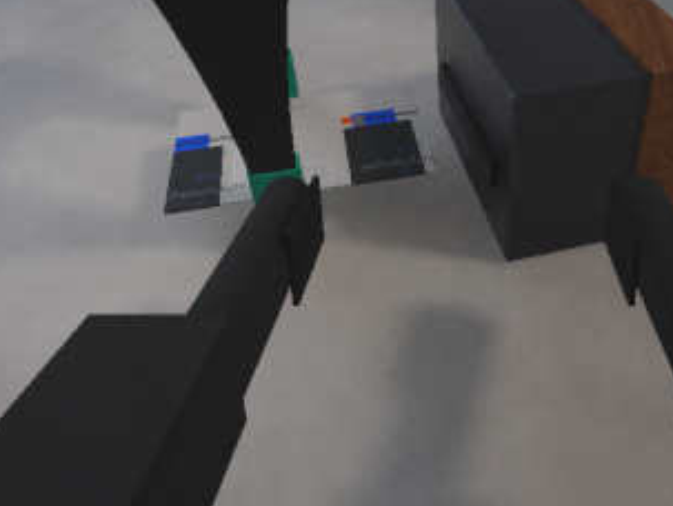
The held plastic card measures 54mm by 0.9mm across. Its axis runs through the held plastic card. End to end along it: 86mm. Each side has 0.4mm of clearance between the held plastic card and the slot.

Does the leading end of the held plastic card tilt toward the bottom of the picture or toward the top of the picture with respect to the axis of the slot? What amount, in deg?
Down, 1°
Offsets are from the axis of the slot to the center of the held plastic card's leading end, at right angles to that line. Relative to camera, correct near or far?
Near
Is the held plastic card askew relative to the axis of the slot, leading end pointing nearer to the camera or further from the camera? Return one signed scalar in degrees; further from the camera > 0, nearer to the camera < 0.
-2
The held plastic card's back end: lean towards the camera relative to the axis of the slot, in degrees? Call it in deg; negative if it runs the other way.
-2
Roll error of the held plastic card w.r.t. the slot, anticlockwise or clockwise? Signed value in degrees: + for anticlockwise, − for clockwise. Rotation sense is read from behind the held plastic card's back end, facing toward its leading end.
-2
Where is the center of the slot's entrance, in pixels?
(462, 119)
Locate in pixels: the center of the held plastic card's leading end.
(421, 123)
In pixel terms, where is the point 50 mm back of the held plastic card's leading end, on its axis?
(281, 143)
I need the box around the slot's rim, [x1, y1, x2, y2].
[443, 78, 485, 169]
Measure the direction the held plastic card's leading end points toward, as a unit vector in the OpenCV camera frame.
[0.97, -0.14, 0.18]
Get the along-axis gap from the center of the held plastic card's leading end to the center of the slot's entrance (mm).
11.0 mm
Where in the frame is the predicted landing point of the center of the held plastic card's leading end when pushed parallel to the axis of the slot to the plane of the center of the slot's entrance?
(451, 119)
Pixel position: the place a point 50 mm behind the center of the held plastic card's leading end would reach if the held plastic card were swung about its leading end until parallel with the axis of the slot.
(281, 146)
